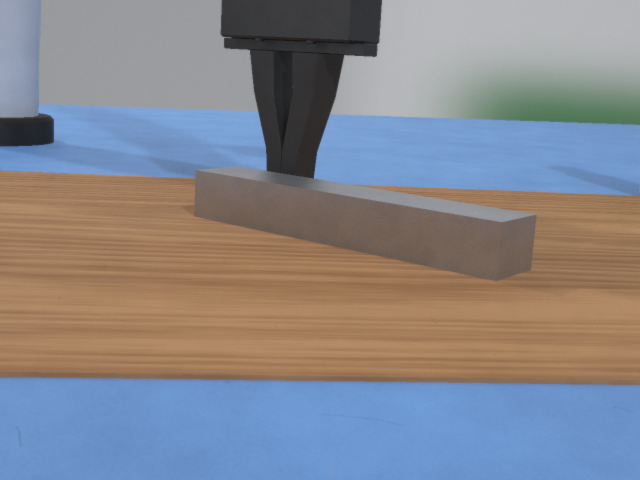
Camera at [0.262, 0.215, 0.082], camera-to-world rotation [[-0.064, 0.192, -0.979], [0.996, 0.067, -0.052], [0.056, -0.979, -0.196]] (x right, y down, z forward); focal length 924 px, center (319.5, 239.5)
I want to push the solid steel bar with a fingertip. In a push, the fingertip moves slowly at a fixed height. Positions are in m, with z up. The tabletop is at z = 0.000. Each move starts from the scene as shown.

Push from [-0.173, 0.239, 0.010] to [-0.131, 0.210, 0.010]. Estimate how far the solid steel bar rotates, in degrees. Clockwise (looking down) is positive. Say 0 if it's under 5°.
23

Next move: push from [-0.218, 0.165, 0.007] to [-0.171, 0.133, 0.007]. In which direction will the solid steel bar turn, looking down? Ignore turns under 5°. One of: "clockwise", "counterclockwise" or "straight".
counterclockwise

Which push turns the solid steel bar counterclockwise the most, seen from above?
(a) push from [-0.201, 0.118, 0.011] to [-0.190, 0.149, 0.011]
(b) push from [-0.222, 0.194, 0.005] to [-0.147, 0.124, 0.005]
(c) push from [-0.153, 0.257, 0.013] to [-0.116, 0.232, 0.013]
(b)

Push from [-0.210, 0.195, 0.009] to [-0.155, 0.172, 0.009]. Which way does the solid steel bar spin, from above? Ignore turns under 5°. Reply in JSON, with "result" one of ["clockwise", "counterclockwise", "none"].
{"result": "counterclockwise"}

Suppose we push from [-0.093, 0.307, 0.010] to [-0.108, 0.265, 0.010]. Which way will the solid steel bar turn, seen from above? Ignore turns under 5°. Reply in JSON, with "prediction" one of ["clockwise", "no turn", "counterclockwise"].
{"prediction": "no turn"}

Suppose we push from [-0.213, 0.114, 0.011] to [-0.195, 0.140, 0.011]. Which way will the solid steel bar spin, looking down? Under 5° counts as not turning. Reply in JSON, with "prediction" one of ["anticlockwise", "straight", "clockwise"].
{"prediction": "straight"}

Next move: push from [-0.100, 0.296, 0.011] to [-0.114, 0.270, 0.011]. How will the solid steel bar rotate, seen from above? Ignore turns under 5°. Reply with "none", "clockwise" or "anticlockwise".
none
